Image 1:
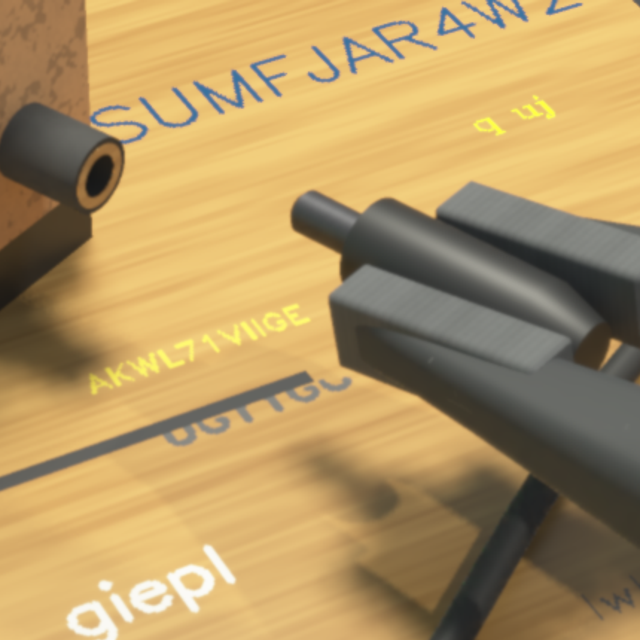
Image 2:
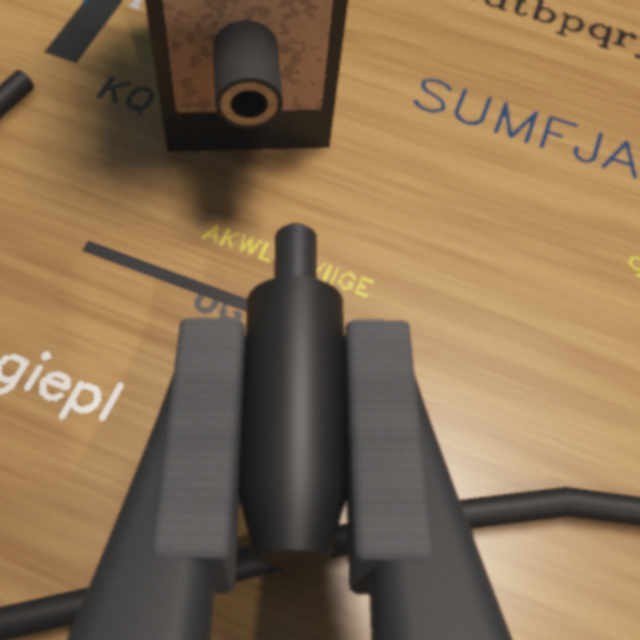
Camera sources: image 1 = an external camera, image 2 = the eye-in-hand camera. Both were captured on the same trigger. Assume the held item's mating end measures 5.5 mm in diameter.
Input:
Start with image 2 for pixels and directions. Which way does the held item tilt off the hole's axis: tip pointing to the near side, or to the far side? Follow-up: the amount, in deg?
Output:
Far side, 2°

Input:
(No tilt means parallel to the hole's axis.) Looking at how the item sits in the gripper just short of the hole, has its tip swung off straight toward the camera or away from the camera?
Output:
Its tip has swung 2° away from the camera.

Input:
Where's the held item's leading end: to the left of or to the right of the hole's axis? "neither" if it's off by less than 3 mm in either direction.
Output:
Right

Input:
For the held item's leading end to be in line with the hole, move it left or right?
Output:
Left

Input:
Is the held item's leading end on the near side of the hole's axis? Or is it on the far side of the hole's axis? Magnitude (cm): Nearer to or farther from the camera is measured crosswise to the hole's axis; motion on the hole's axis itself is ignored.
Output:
Near side, 0.4 cm

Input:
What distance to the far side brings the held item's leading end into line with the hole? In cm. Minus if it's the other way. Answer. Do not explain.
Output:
0.4
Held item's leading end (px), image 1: (300, 208)
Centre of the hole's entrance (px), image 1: (99, 175)
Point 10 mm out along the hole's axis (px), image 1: (164, 205)
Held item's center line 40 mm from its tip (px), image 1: (572, 345)
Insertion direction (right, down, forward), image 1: [-0.82, -0.40, 0.41]
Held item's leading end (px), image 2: (295, 231)
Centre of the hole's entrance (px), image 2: (249, 104)
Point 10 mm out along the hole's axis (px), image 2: (252, 155)
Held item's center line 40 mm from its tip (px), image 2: (292, 534)
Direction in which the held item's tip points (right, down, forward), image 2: [0.01, -0.88, 0.48]
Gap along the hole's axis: 2.7 cm
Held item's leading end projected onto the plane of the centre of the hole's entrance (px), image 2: (282, 81)
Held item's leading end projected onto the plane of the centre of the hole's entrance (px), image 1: (122, 128)
